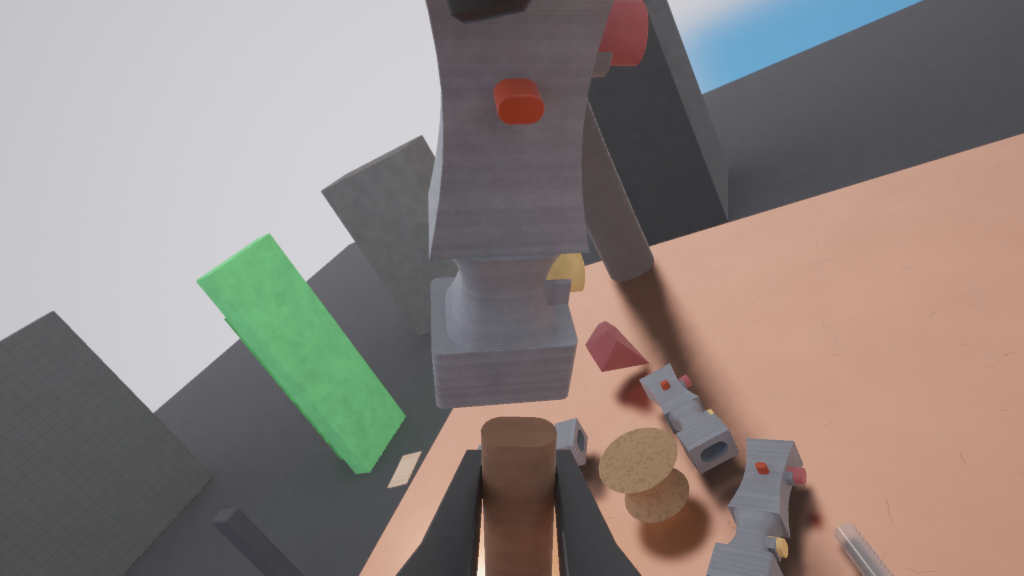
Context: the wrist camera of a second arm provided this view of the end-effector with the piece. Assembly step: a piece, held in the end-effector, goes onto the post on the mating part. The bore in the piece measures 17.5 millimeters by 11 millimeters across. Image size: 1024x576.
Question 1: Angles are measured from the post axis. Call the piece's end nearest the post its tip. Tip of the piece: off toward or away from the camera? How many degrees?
Away, 20°
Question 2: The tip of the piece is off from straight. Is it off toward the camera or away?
away
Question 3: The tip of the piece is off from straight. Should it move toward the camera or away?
toward
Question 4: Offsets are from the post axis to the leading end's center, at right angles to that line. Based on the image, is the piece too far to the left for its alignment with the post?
Yes
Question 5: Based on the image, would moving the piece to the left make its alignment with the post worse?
Yes
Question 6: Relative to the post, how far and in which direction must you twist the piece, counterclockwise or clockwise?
Twist it 10° clockwise.
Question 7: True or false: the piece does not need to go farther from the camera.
True
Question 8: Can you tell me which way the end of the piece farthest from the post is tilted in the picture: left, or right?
Right
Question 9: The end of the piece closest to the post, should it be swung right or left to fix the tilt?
It should be swung right.
